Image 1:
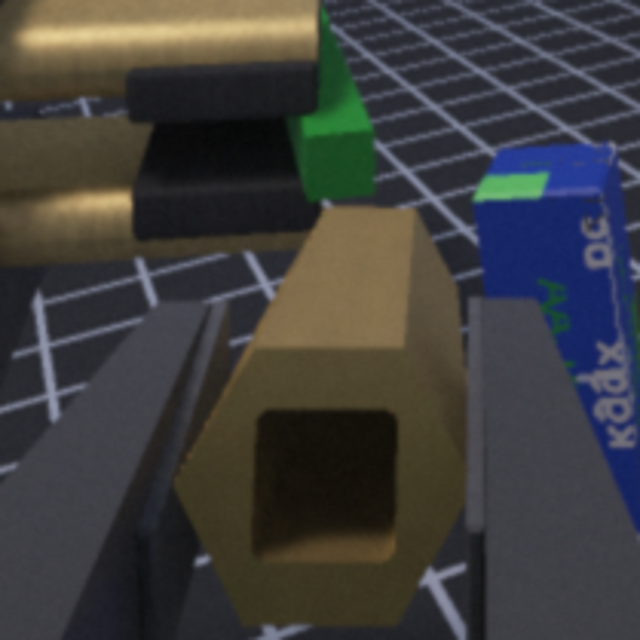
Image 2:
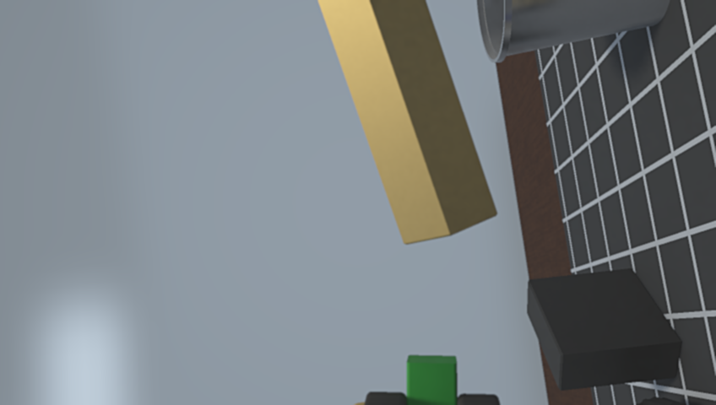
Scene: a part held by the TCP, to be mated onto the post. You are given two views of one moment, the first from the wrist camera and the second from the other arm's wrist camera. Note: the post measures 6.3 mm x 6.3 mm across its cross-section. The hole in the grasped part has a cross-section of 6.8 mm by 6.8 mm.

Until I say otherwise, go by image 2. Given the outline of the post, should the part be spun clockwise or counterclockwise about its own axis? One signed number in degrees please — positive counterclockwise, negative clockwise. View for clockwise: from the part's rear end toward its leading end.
3.6
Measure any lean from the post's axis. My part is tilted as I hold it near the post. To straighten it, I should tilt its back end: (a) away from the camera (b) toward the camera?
a
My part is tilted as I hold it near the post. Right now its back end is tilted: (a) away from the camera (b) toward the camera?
b
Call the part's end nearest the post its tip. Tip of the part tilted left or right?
Right
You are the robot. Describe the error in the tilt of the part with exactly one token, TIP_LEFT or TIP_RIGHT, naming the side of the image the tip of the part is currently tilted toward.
TIP_RIGHT
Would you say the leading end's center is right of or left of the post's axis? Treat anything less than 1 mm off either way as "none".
Right
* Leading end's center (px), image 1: (368, 286)
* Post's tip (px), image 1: (341, 165)
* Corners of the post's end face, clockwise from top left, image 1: (305, 136), (375, 129), (375, 194), (306, 202)
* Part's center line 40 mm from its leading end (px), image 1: (336, 433)
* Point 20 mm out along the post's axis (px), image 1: (377, 273)
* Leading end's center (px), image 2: (451, 225)
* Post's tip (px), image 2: (431, 359)
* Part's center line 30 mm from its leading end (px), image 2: (374, 3)
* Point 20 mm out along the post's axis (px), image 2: (431, 204)
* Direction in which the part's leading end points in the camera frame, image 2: [0.33, 0.94, 0.10]
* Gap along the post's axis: 17.2 mm
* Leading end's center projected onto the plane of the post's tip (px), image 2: (451, 359)
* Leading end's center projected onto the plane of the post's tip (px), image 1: (338, 192)
